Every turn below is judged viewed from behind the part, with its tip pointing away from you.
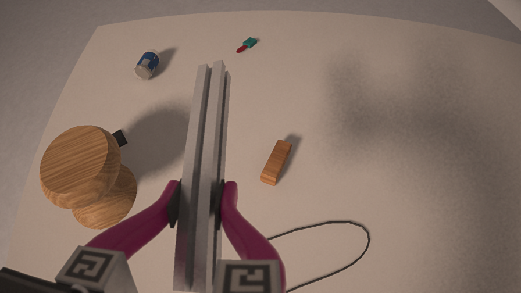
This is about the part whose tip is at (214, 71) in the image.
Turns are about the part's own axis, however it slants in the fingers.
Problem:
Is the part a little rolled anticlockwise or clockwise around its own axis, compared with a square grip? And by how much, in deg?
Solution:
15° anticlockwise

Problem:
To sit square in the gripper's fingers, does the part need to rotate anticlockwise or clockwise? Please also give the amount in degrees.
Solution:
15° clockwise
